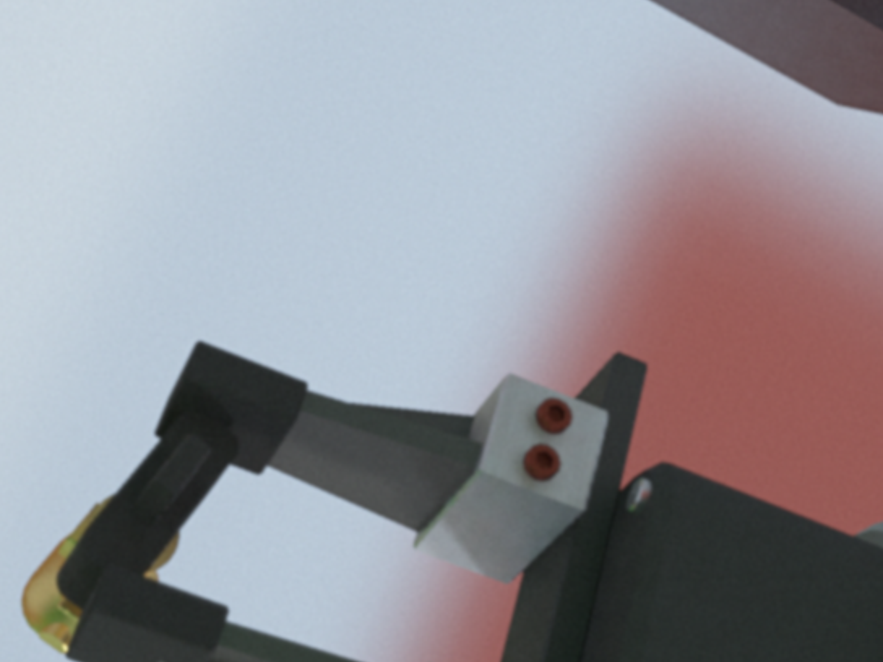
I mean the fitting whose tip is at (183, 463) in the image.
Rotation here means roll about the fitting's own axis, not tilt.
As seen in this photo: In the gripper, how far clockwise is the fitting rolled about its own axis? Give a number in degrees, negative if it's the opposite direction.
16
